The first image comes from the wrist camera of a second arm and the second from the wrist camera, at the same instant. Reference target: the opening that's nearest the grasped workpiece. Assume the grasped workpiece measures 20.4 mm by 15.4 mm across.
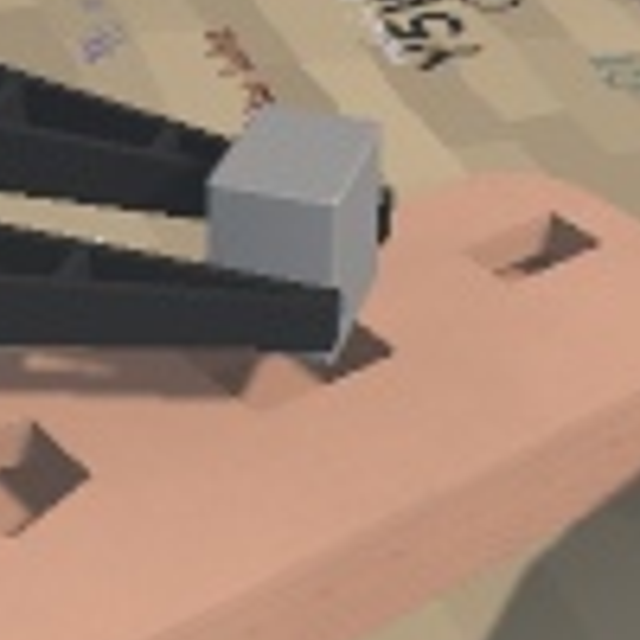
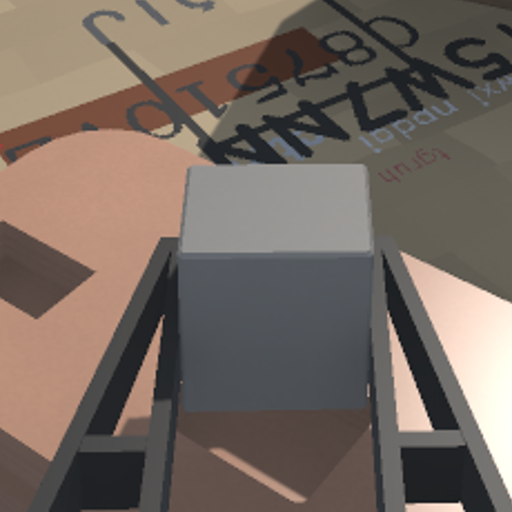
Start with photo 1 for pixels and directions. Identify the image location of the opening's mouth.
[287, 350]

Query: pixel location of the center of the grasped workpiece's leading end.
[294, 310]

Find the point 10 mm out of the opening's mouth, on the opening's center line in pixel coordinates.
[288, 282]

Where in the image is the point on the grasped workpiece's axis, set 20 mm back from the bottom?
[296, 165]

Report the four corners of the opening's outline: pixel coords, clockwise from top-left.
[175, 349], [316, 291], [399, 351], [256, 415]

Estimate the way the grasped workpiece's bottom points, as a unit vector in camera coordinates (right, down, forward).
[-0.06, 0.85, 0.53]

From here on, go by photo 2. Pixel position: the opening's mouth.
[268, 410]

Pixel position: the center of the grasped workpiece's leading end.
[275, 360]

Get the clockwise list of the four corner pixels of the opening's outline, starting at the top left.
[148, 414], [239, 326], [386, 405], [301, 507]

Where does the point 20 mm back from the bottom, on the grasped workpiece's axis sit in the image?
[276, 221]

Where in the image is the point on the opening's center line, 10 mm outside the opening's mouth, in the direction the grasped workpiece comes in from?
[269, 344]

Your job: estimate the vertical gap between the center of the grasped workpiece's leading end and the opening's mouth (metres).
0.007 m

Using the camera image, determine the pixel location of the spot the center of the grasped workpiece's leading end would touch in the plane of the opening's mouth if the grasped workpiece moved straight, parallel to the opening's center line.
[275, 403]

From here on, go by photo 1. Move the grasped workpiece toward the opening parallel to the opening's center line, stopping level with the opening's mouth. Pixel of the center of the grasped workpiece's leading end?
[294, 355]

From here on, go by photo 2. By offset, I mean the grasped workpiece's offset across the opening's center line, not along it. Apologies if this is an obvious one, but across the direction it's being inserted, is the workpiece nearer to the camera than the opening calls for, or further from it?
further

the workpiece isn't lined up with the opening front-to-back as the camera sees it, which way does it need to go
forward, toward the camera

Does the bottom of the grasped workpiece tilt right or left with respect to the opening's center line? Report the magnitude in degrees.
right, 0.2 degrees

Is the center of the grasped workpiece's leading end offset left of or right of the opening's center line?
right

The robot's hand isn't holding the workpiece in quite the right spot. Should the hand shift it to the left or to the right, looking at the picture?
It should shift it to the left.

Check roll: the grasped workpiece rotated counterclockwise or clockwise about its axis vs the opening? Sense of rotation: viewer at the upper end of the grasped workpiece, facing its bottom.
counterclockwise
